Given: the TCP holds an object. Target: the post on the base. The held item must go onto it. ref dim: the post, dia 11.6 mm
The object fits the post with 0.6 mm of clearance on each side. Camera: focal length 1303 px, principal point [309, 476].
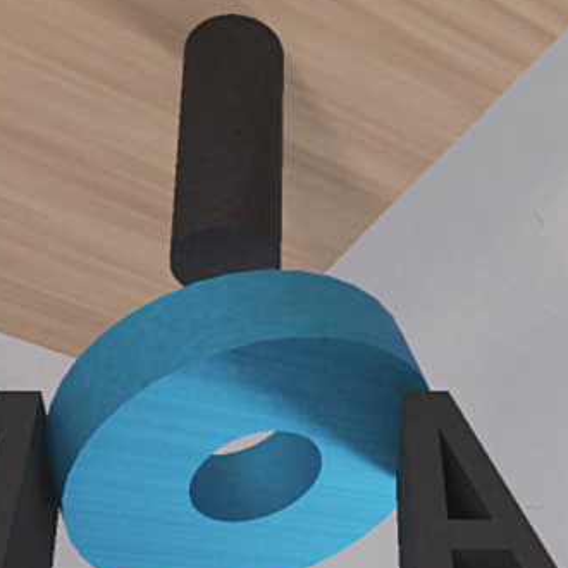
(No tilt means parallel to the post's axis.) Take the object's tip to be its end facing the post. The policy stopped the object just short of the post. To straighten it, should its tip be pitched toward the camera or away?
Its tip should be pitched toward the camera.

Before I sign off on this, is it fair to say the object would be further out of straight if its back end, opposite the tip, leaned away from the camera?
No

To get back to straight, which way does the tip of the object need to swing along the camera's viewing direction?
Toward the camera

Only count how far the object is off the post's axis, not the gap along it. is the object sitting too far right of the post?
yes

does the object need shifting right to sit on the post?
no

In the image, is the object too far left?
No

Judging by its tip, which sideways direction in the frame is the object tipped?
Left

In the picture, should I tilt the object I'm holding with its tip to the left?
No
